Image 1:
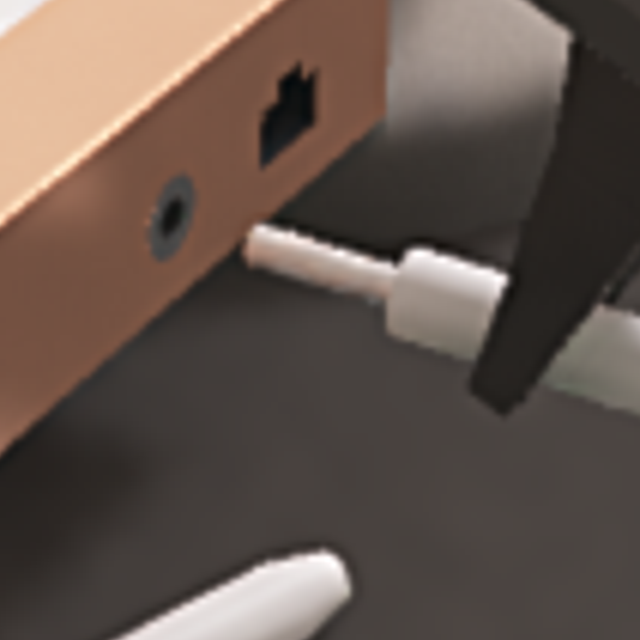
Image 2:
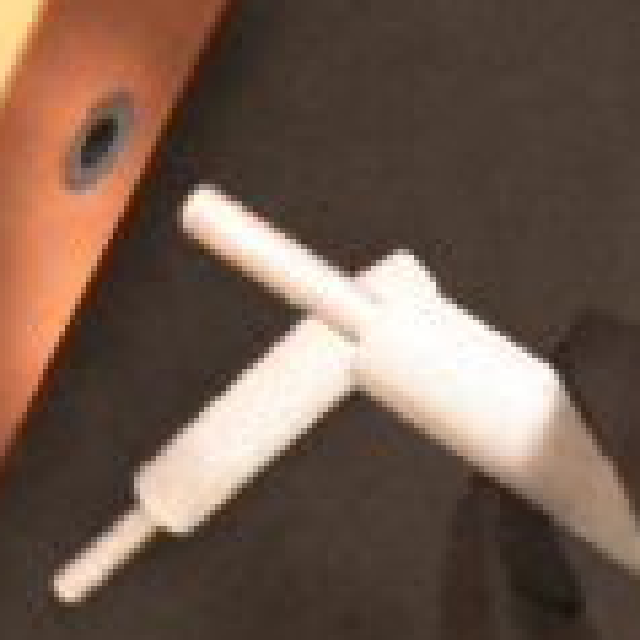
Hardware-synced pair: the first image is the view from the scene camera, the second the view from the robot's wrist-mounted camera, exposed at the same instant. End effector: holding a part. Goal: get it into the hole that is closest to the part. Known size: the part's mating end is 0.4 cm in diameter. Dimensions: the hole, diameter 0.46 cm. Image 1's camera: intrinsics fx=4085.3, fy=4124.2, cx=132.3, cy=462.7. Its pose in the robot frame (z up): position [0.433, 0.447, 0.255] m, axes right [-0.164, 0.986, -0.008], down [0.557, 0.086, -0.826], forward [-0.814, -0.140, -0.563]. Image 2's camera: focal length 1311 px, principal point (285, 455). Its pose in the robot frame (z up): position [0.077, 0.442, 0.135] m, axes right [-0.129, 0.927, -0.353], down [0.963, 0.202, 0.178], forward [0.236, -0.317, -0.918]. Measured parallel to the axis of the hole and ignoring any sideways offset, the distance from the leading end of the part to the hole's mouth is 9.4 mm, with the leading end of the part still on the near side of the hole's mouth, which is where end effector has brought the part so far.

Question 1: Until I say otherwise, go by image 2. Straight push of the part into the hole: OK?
Yes. It's lined up and straight, so guide it straight in.

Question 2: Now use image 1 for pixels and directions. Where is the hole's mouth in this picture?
(171, 218)

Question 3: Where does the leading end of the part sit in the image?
(251, 243)

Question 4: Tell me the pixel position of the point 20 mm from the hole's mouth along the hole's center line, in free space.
(342, 272)

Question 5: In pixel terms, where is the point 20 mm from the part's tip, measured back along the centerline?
(425, 298)

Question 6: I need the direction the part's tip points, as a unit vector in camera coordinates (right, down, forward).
[-0.85, -0.29, 0.44]

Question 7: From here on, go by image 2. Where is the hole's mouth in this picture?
(98, 142)

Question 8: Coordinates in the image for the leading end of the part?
(191, 205)

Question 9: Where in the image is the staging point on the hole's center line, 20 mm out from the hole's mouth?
(301, 276)

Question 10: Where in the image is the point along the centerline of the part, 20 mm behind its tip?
(403, 344)

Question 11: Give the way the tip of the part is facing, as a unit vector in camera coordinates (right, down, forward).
[-0.81, -0.56, 0.20]

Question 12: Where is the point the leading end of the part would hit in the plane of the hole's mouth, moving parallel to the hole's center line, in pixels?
(97, 143)

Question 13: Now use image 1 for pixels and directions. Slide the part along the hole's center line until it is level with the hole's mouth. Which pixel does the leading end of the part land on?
(171, 218)
